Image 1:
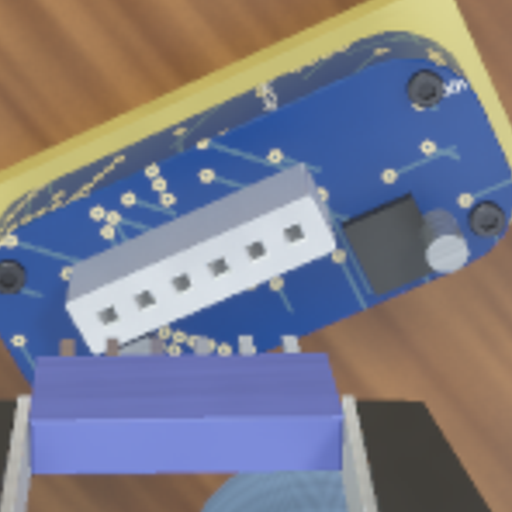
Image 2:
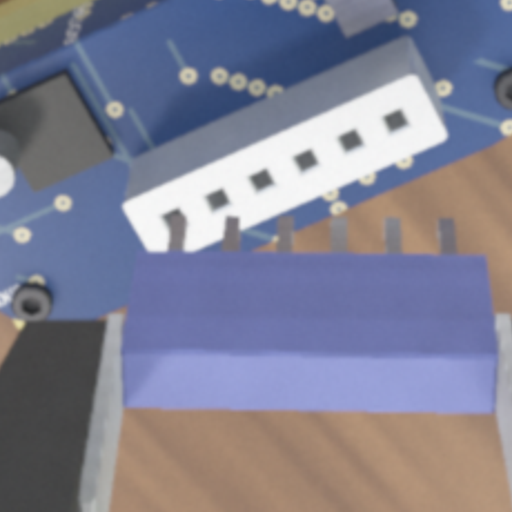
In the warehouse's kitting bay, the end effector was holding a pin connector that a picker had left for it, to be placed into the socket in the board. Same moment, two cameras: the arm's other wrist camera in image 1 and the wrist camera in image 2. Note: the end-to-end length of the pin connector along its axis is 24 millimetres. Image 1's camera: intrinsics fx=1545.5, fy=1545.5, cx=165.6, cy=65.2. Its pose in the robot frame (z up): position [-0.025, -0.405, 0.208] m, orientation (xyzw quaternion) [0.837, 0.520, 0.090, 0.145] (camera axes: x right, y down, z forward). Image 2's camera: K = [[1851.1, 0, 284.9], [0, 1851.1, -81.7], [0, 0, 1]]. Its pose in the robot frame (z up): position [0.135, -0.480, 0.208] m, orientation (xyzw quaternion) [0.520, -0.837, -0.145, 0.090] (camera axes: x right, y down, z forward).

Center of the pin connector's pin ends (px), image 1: (178, 343)
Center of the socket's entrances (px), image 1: (200, 276)
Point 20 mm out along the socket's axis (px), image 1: (204, 360)
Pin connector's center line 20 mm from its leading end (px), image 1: (185, 427)
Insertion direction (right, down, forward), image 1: [0.00, -0.34, 0.94]
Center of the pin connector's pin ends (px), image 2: (312, 223)
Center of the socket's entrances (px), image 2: (283, 171)
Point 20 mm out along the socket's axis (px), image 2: (283, 272)
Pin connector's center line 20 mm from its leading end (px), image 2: (309, 354)
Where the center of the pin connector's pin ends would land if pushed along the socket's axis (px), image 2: (310, 158)
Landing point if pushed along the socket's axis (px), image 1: (178, 287)

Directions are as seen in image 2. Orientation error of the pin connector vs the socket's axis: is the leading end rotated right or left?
Right

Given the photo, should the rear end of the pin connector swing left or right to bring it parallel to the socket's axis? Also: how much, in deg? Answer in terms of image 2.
Right, 1.6 degrees

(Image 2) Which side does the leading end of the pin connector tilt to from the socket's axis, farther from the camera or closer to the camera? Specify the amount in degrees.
Closer, 4.6 degrees

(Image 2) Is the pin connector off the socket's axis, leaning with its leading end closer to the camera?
Yes

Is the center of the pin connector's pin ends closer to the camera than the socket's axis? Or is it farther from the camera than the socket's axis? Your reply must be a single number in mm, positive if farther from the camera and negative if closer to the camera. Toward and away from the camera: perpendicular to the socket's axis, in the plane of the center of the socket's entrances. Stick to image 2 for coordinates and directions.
-1.5

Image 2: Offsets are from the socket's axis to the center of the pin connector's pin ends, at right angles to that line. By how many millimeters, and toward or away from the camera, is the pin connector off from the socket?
1.5 mm toward the camera.

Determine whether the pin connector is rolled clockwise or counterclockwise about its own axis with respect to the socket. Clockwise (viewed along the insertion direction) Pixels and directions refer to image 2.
Clockwise

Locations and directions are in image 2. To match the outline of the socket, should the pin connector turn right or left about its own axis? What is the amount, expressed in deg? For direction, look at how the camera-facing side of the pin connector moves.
Left, 26.3 degrees

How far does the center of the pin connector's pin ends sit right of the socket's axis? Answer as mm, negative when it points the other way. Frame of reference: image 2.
2.8

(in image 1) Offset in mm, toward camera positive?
-1.4 mm

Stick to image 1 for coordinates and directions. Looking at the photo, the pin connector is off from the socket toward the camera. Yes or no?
No

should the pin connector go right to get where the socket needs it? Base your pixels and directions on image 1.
yes
